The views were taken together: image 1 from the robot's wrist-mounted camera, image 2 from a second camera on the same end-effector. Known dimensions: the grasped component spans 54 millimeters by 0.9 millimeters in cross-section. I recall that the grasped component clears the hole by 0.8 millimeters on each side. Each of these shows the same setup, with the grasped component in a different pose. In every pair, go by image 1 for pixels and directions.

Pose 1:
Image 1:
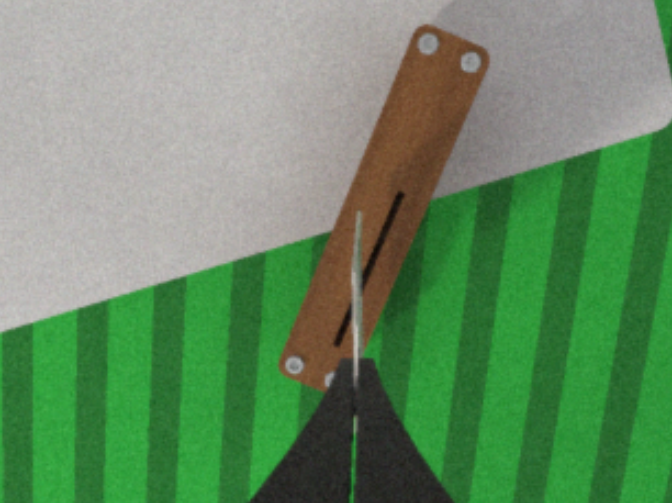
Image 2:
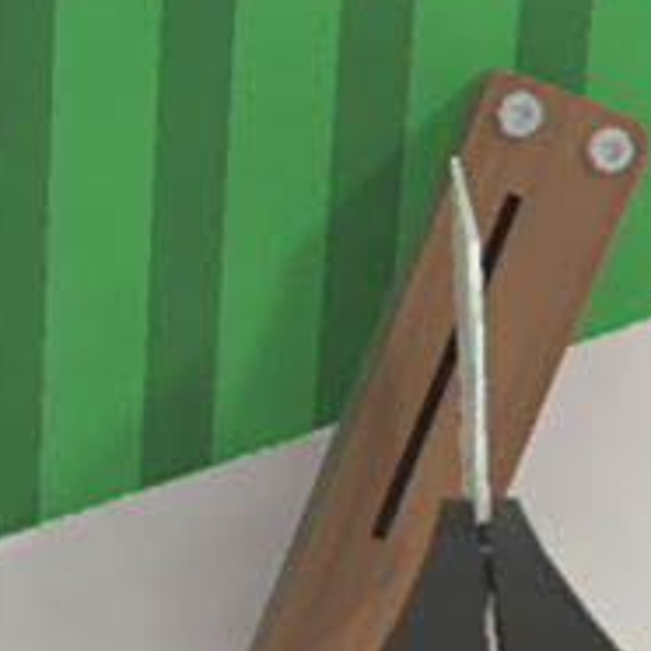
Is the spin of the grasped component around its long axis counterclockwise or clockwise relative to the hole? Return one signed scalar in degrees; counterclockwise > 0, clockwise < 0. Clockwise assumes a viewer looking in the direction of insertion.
24
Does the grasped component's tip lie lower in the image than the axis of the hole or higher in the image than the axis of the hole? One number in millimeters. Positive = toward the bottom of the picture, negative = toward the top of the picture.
5.4
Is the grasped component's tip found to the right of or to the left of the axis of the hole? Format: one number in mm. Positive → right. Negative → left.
-1.8
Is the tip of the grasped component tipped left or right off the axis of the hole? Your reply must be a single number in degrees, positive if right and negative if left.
-2
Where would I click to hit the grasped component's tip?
(360, 295)
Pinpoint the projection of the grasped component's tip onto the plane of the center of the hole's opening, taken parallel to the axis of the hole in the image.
(362, 287)

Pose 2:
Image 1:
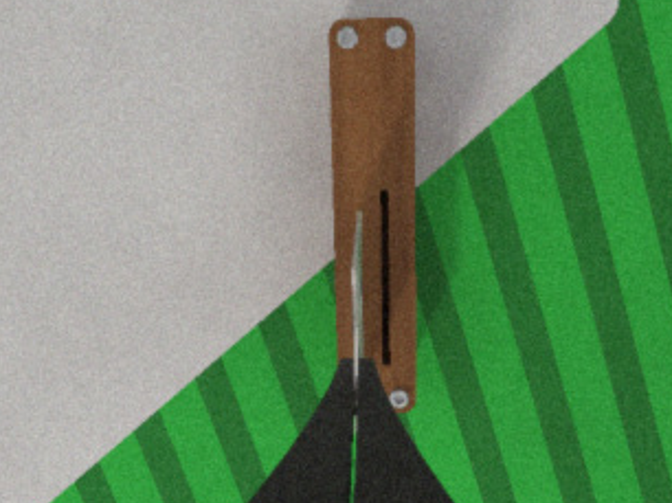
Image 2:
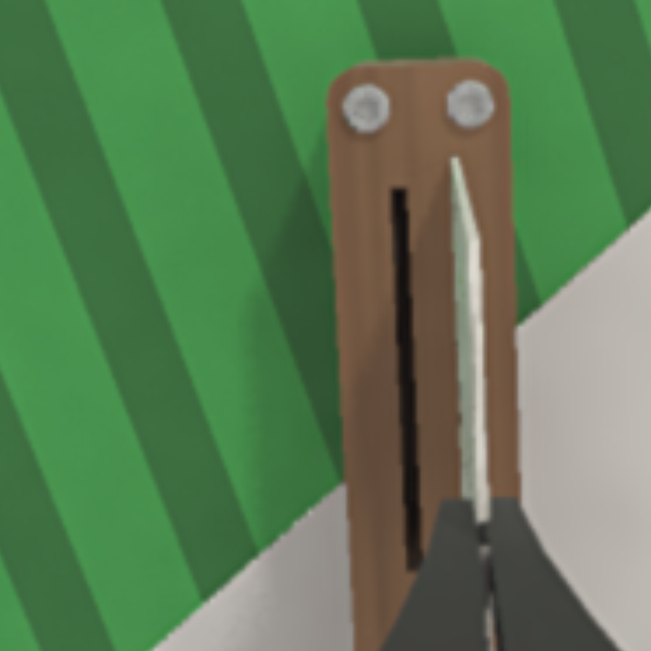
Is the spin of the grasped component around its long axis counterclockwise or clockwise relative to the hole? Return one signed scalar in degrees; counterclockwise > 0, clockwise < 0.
0
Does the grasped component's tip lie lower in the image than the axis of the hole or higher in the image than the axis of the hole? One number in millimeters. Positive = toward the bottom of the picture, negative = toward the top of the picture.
5.0
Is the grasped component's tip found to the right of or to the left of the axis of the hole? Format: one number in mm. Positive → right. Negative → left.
-7.6
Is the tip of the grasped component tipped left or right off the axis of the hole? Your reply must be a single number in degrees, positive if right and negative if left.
0
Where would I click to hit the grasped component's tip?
(360, 295)
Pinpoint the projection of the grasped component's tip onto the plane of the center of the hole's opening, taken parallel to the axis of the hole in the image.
(360, 295)

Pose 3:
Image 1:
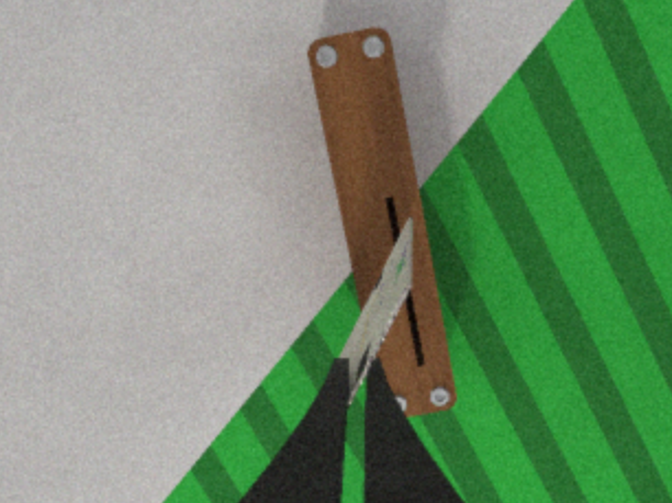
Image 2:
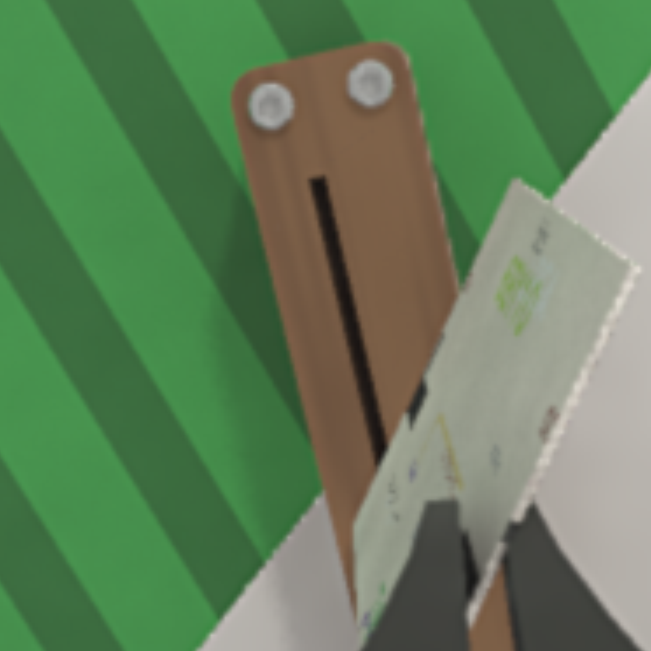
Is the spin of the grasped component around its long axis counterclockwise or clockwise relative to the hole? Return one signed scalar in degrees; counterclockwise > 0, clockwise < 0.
-37
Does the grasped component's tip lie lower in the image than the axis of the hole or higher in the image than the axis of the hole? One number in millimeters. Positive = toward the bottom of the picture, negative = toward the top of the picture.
2.3
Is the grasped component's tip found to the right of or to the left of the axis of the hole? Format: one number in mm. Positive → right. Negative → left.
-10.5
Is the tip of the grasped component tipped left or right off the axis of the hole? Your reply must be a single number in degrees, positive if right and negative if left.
3
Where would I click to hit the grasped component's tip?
(372, 293)
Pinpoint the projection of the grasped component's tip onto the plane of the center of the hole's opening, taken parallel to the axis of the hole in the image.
(372, 291)

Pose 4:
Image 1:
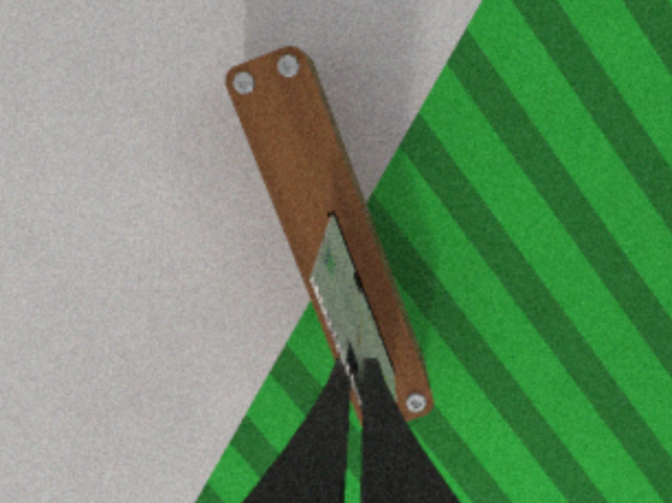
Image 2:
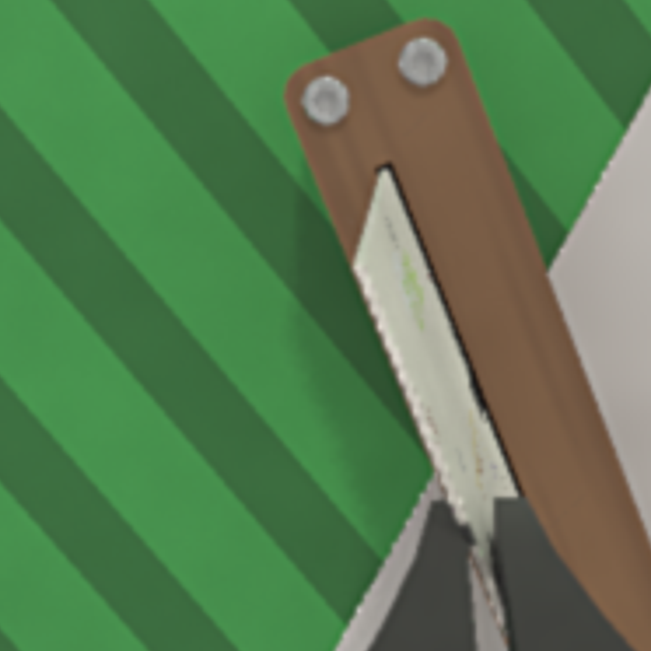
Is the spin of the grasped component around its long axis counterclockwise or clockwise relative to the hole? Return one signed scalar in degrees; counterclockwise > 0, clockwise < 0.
0
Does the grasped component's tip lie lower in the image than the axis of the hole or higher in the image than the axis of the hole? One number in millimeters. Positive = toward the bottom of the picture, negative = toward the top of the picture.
0.1
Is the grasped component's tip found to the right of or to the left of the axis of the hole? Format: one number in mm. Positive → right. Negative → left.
0.1
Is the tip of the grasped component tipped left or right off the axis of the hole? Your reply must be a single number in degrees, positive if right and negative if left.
0
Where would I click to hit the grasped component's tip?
(362, 295)
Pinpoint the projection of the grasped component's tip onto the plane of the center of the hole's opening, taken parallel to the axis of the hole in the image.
(362, 295)

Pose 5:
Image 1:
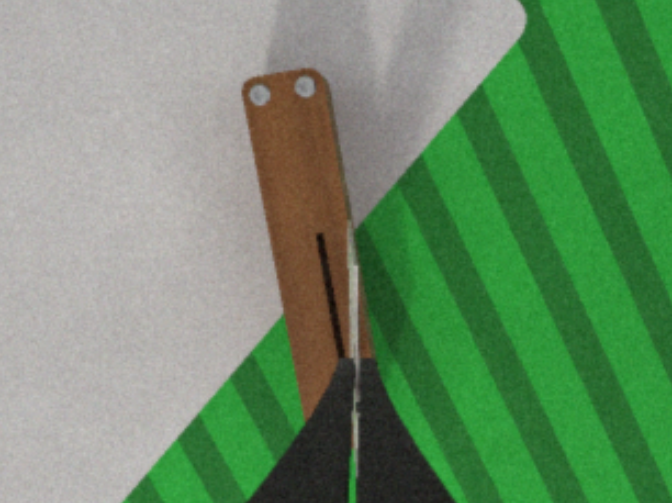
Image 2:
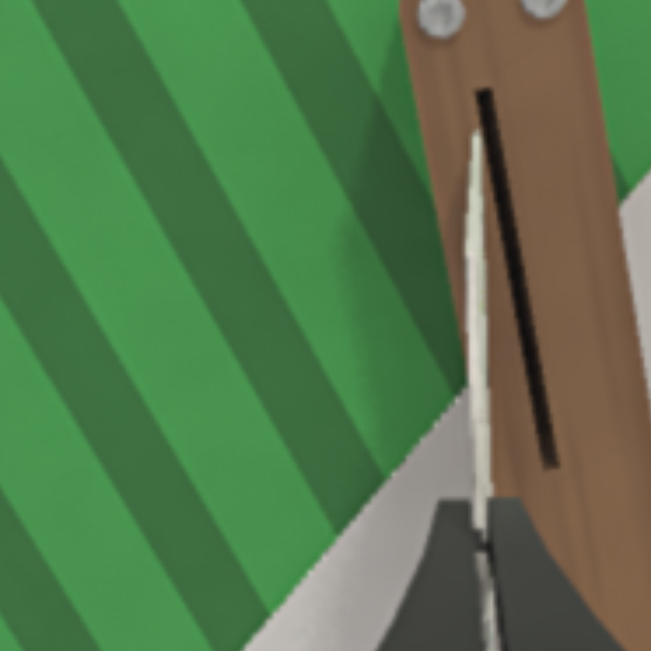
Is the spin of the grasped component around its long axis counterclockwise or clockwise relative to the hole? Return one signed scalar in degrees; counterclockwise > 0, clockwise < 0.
-9
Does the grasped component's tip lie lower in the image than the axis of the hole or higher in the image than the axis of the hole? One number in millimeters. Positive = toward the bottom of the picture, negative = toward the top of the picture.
-5.1
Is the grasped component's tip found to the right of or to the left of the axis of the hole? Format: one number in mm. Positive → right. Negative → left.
5.2
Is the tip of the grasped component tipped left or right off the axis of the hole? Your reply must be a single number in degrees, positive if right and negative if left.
-3
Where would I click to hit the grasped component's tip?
(350, 306)
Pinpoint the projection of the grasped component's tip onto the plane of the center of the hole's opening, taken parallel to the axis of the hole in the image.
(351, 303)

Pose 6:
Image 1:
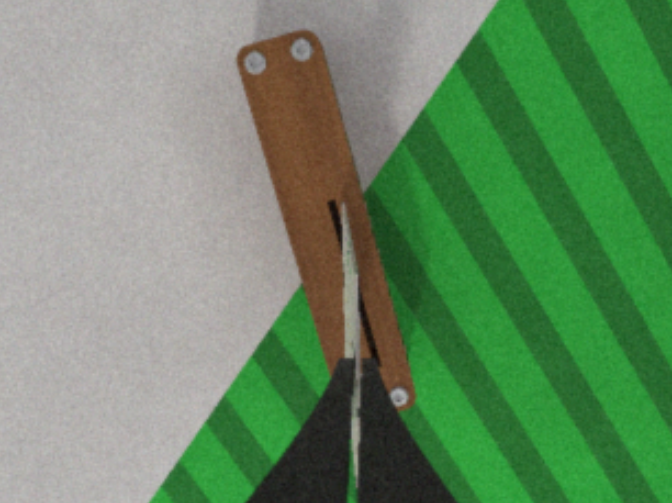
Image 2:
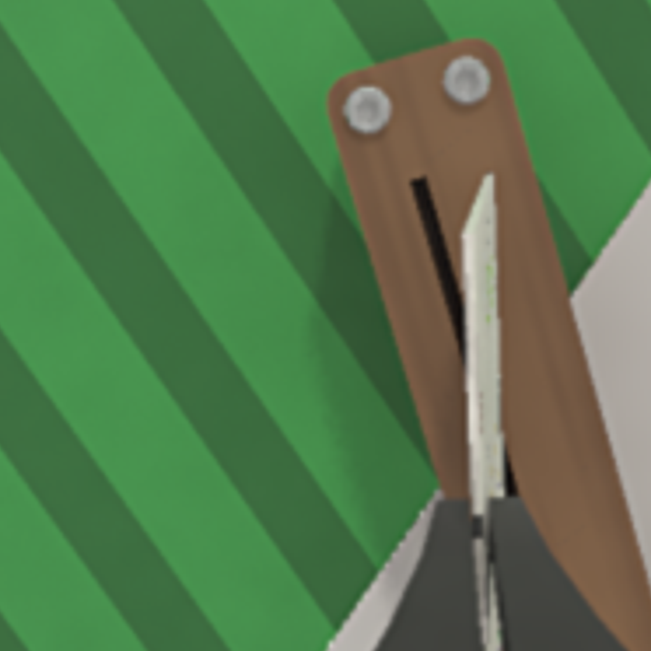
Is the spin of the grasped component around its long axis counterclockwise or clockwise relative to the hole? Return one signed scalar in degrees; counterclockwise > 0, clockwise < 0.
-14
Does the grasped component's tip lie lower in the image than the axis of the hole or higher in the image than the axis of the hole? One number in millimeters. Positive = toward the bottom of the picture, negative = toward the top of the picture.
0.4
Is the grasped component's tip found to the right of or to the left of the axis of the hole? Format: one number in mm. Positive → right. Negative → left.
-3.1
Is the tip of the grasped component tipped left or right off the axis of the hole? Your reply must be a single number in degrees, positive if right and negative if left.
-2
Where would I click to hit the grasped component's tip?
(345, 288)
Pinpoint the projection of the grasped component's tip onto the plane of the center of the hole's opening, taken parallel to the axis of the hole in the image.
(345, 287)
